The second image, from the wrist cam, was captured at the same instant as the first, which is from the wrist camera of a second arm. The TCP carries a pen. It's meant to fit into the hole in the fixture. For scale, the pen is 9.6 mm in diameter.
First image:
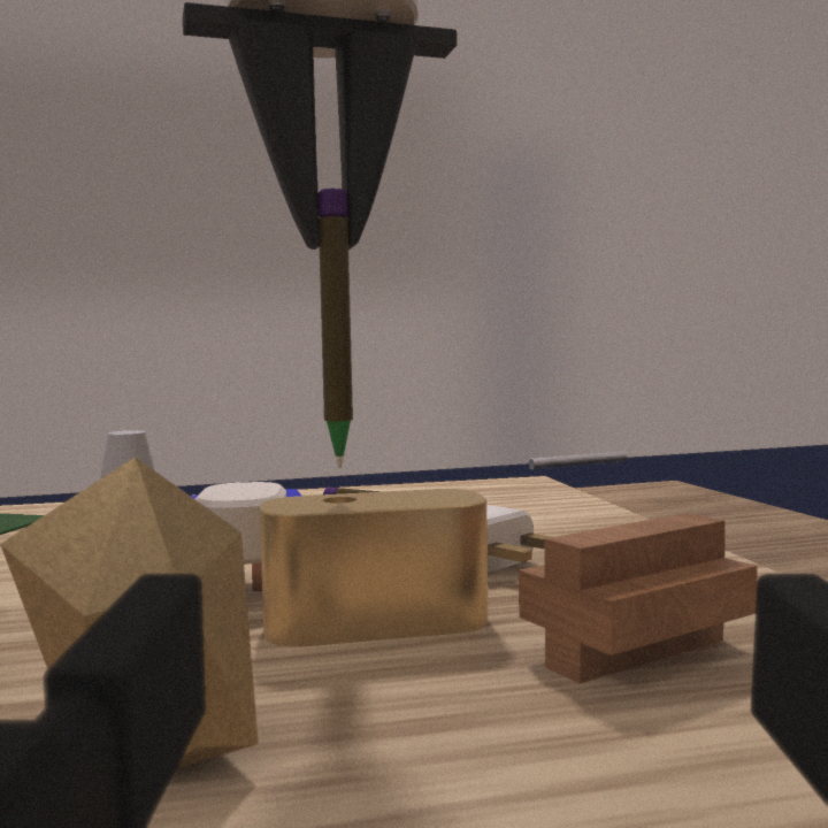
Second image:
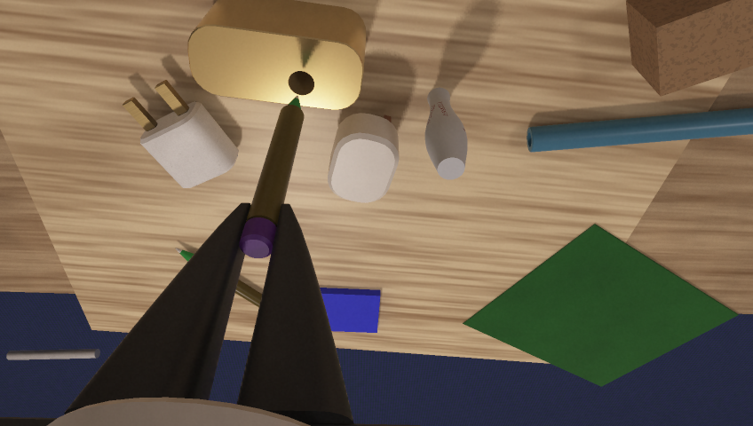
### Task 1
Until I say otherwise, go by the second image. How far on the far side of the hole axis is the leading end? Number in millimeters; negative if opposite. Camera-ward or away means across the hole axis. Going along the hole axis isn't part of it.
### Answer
0.8
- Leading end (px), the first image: (339, 467)
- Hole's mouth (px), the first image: (339, 499)
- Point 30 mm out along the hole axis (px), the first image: (337, 410)
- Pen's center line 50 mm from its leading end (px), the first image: (335, 316)
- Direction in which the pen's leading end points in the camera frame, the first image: [0.02, 1.00, 0.09]
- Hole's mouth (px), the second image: (301, 83)
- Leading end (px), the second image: (297, 96)
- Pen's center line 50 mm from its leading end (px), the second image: (278, 165)
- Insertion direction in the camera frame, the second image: [0.01, -0.66, 0.75]
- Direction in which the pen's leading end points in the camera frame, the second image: [0.01, -0.66, 0.75]
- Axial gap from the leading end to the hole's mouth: 10.7 mm
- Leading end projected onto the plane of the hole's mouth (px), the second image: (300, 84)
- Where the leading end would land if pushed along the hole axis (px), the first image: (340, 499)
